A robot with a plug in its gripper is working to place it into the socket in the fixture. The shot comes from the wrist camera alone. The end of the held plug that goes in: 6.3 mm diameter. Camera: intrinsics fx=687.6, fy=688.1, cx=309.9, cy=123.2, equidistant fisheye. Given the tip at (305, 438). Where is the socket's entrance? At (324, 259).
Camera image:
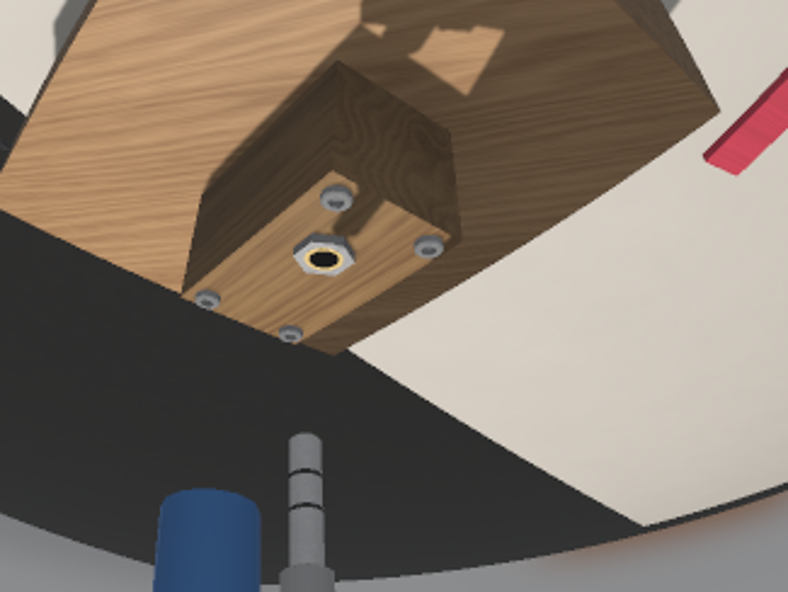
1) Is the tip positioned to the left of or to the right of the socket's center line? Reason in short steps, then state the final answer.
Tip at (305, 438), socket at (324, 259)
Gap along the axis ≈ 41.8 mm
Pushed straight in, it lands at (316, 270)
Its miss has a component of 7.0 px to the left
Scale that way ≈ 4.32 px/mm
Offset = 7.0 / 4.32 = 1.6 mm
Answer: left

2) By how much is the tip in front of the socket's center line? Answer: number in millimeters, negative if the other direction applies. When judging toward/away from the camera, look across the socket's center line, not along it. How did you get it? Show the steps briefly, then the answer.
Tip at (305, 438), socket at (324, 259)
Gap along the axis ≈ 41.8 mm
Pushed straight in, it lands at (316, 270)
Its miss has a component of 11.4 px away from the viewer
Scale that way ≈ 2.43 px/mm
Offset = 11.4 / 2.43 = 4.7 mm
Answer: -4.7

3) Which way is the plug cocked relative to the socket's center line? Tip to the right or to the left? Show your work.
Tip at (305, 438)
30 mm back along its center line: (307, 574)
If it were straight, that would be at (294, 582)
The difference has a component of 11.8 px to the right
At about 5.58 px/mm, that's 11.8 / 5.58 = 2.1 mm
Its back end leans asin(2.1 / 30) = 4° that way, so its tip points to the left
Answer: left

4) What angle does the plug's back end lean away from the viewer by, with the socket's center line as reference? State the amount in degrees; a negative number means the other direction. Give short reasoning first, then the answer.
If it were straight, the plug would be seen about 70° from end-on
It's seen about 58° from end-on
Its back end leans 70 - 58 = 12° toward the viewer, so its tip points away from the viewer
Answer: -12
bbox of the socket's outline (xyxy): [309, 250, 339, 267]
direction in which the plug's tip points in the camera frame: [-0.02, -0.53, 0.85]
